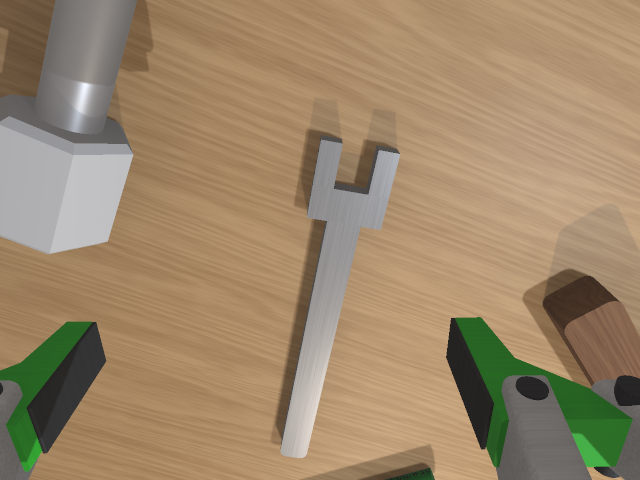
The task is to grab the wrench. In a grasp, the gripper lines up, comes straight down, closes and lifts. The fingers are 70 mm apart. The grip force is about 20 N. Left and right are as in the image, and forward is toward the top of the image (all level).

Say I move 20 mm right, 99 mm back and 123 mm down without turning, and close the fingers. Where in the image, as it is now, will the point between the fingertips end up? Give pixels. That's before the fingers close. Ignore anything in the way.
(340, 349)

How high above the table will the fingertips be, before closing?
5 mm

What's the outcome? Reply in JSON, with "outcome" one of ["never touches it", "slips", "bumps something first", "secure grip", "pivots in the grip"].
{"outcome": "secure grip"}
